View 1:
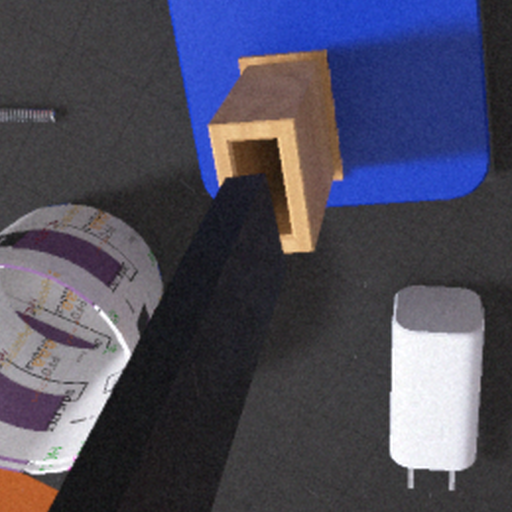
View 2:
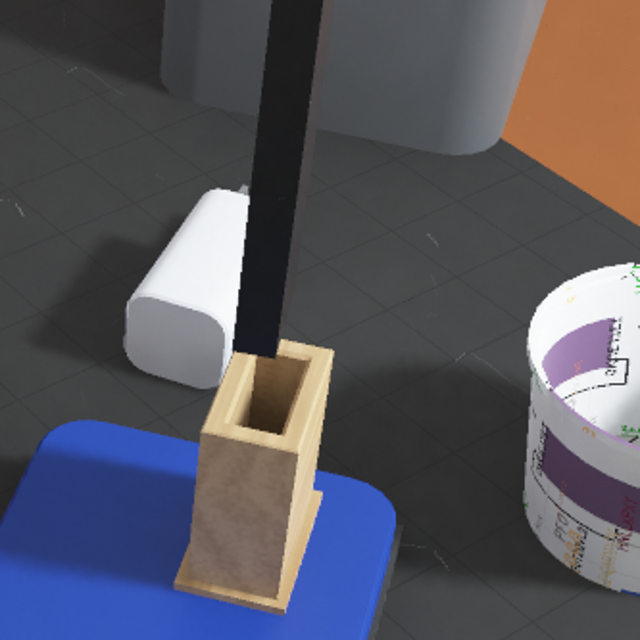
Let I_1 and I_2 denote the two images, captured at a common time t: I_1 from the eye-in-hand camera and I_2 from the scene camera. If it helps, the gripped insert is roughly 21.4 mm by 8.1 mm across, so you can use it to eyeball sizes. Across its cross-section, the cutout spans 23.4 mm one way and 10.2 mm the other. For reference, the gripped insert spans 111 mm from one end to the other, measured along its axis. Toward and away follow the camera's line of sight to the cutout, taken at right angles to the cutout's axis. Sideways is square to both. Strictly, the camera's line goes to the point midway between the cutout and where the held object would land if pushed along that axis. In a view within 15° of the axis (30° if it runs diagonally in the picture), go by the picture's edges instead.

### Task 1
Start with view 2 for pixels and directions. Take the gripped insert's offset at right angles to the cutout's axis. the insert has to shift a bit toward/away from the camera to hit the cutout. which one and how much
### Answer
away, 0.8 mm
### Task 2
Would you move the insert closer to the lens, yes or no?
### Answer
No
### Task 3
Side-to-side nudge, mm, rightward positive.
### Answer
2.6 mm
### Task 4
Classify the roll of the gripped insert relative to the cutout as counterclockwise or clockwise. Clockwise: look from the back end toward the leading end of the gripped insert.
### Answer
Counterclockwise
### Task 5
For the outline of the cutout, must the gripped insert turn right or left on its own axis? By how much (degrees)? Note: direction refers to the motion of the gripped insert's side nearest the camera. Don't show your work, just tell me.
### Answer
Left, 3°
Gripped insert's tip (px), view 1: x=256, y=223
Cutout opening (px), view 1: x=261, y=190
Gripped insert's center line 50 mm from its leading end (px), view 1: x=186, y=394
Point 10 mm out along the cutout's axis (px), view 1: x=252, y=212
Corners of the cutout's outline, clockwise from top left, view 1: x=230, y=142, x=276, y=139, x=292, y=236, x=247, y=238
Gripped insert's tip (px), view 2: x=263, y=320
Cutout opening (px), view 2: x=269, y=388
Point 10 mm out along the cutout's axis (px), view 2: x=274, y=348
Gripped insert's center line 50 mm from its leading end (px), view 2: x=292, y=90
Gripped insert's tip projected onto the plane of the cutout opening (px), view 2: x=255, y=389
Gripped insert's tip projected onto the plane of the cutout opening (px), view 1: x=272, y=184
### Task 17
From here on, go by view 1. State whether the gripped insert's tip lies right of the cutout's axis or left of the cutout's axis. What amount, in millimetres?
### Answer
Right, 1.6 mm
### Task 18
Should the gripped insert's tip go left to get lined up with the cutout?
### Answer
Yes
